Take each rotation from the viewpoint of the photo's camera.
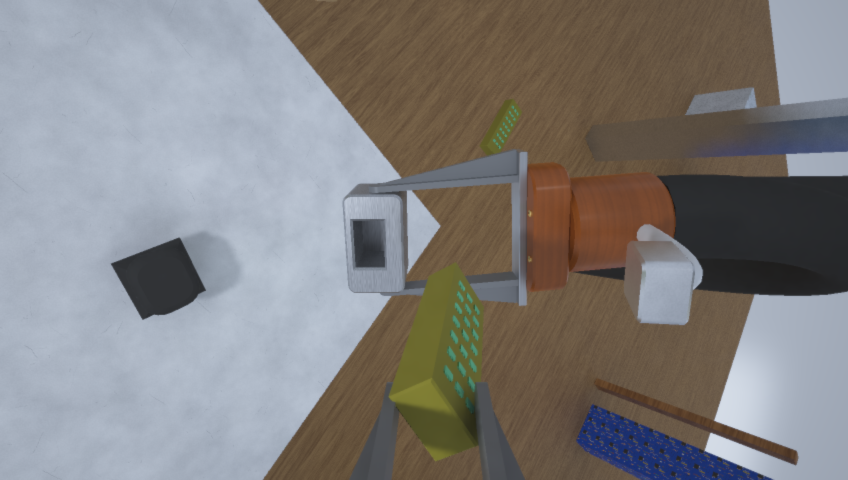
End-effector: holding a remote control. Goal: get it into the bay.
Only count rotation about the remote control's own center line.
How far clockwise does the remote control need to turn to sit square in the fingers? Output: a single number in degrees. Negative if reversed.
31

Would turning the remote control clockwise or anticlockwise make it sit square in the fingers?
clockwise
